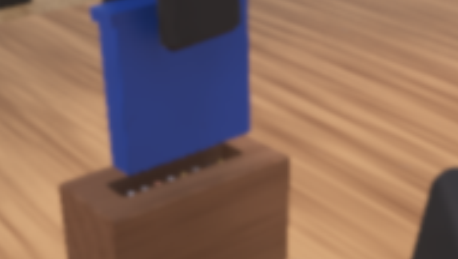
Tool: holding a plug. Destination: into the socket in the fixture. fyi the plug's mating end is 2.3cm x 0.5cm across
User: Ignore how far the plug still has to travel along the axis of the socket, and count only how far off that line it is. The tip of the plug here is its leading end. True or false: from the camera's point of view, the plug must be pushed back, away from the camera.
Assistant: True
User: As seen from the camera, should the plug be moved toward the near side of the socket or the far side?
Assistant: far
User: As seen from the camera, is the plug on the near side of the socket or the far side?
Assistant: near
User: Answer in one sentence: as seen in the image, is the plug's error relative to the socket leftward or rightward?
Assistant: Its error is rightward.
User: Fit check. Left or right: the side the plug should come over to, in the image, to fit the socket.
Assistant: Left
